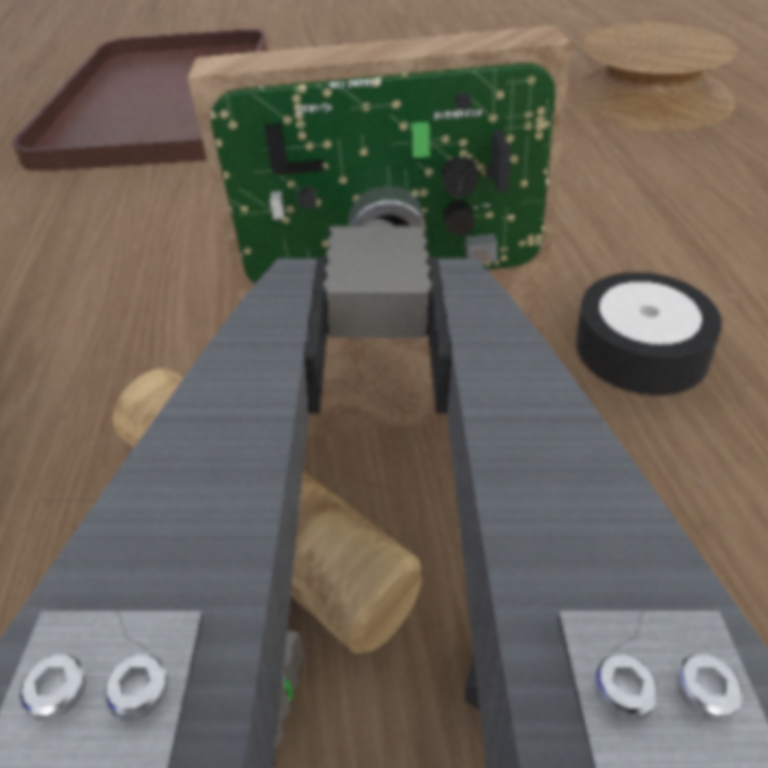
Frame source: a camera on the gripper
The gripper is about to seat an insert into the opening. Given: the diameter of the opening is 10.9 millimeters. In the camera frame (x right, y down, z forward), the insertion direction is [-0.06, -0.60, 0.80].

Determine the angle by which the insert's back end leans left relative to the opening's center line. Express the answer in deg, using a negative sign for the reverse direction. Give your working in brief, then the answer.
Leading end at (377, 236)
30 mm back along its center line: (377, 315)
If it were straight, that would be at (386, 322)
The difference has a component of 8.4 px left
At about 5.17 px/mm, that's 8.4 / 5.17 = 1.6 mm
Its back end leans asin(1.6 / 30) = 3° that way, so its leading end points right
=> 3

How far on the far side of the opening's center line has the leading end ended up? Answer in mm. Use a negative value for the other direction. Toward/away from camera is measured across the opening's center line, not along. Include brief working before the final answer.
Leading end at (377, 236), opening at (387, 234)
Gap along the axis ≈ 0.5 mm
Pushed straight in, it lands at (377, 235)
Its miss has a component of 0.0 px to the far side
Scale that way ≈ 3.65 px/mm
Offset = 0.0 / 3.65 = 0.0 mm
=> 0.0

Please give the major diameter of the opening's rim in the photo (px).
48

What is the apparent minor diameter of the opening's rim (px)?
39

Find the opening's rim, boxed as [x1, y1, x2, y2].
[364, 214, 411, 253]

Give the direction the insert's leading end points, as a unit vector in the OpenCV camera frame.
[0.00, -0.56, 0.83]
